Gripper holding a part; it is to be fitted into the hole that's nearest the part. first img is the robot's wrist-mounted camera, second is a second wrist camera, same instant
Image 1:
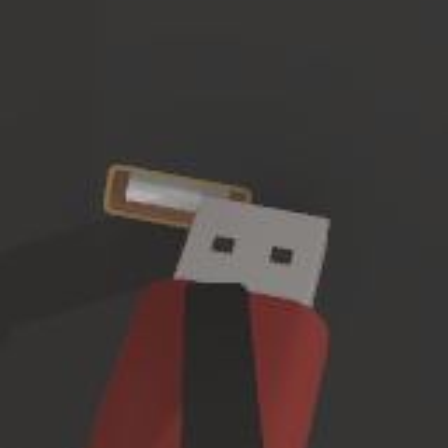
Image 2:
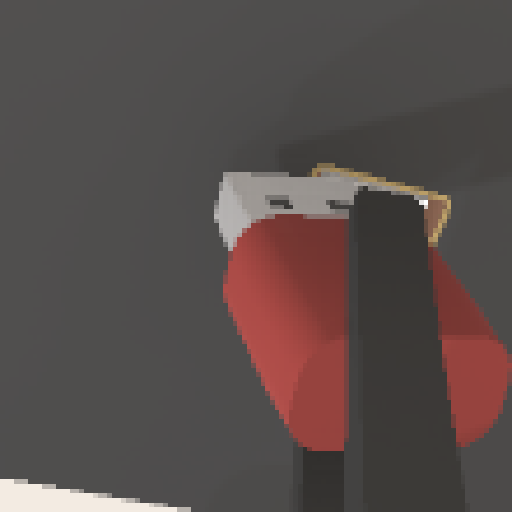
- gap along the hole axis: 1 mm
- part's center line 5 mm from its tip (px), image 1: (253, 261)
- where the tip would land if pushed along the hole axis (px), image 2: (284, 190)
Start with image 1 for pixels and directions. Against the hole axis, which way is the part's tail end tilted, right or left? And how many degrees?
left, 8 deg
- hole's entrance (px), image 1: (177, 201)
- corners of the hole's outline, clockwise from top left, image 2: (319, 167), (448, 202), (426, 245), (298, 213)
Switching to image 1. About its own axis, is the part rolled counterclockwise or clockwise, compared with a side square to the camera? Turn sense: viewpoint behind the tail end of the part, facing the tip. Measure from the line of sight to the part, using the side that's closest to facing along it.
counterclockwise
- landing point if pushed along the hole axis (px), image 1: (265, 212)
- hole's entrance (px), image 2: (374, 207)
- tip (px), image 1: (264, 221)
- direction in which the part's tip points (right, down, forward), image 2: [-0.38, -0.33, 0.87]
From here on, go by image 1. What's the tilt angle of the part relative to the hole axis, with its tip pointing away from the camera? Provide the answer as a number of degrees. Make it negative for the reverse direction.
-9
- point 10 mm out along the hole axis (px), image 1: (164, 272)
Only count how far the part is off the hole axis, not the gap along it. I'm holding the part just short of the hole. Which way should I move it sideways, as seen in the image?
Left.
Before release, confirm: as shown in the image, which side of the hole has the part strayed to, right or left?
Right
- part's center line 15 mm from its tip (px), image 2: (338, 286)
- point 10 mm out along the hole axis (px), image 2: (392, 276)
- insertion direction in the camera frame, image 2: [-0.20, -0.43, 0.88]
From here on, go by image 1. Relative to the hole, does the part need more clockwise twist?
Yes.
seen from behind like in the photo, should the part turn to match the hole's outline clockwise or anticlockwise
clockwise
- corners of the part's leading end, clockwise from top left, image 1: (202, 193), (329, 217), (326, 249), (201, 226)
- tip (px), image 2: (285, 198)
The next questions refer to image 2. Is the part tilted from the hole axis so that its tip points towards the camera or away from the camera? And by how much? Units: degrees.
away, 4 deg
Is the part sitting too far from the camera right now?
No
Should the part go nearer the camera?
No
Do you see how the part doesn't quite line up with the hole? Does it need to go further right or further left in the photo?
It needs to go further right.
